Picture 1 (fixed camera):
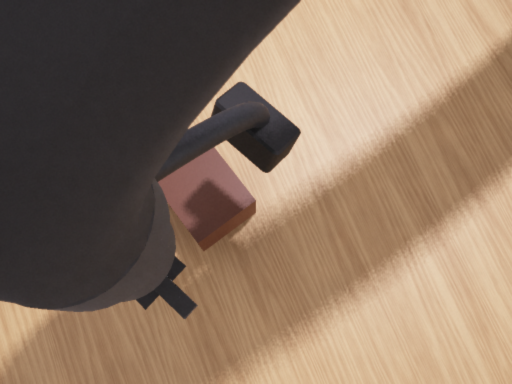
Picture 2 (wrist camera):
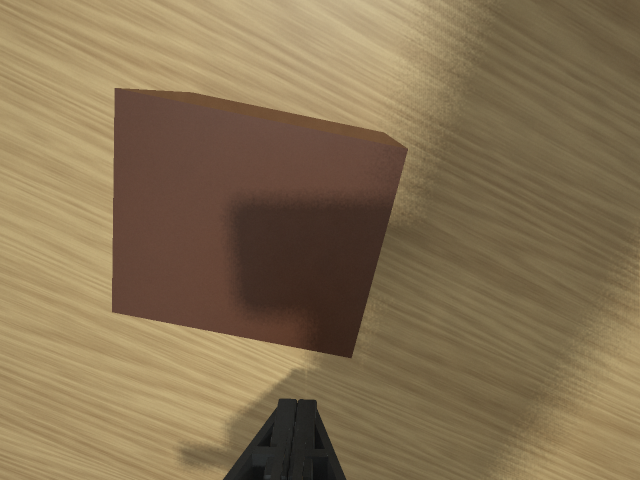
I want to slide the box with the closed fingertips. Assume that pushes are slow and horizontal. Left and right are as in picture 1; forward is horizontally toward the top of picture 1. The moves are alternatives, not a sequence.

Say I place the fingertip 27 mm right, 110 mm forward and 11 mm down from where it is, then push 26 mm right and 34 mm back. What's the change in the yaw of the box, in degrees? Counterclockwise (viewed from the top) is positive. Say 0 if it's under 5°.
-35

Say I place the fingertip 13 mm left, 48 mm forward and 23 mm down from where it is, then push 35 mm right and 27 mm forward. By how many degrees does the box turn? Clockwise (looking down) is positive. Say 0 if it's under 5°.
34

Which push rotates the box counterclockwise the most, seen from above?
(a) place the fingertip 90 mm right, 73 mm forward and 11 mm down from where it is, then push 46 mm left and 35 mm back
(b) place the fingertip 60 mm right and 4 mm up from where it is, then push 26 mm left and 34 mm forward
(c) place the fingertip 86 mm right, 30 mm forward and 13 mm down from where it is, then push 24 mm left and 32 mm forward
(c)

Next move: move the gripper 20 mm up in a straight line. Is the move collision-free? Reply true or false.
true

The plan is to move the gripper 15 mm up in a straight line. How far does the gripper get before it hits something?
All the way
